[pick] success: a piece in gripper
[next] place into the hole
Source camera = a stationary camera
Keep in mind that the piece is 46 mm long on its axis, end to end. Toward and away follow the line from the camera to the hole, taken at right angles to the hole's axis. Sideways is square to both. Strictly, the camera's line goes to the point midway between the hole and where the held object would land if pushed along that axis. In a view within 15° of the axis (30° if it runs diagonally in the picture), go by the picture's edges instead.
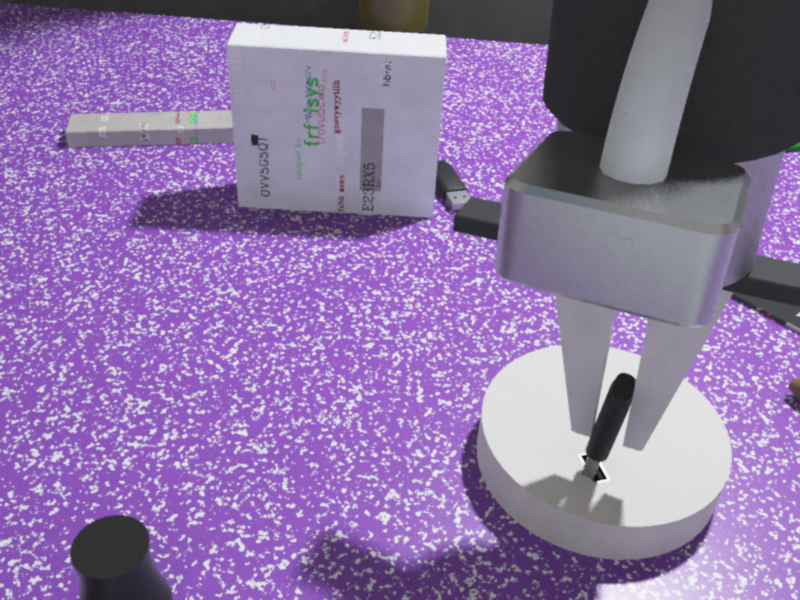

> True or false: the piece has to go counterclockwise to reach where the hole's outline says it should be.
True.
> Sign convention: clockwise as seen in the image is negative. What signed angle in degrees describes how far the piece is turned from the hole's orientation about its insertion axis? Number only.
-38
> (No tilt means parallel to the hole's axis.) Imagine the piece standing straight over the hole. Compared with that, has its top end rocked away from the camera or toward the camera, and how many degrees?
Toward the camera, 7 degrees.
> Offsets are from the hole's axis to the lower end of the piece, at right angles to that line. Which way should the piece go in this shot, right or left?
It should go right.
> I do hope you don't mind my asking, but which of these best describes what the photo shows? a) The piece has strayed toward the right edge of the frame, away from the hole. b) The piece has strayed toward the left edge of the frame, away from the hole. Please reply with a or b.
b
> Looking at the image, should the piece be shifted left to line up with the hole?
No
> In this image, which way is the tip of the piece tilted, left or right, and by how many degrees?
Left, 4 degrees
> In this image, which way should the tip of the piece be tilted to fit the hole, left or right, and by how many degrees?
Right, 4 degrees
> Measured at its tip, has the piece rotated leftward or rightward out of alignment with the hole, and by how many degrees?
Leftward, 4°
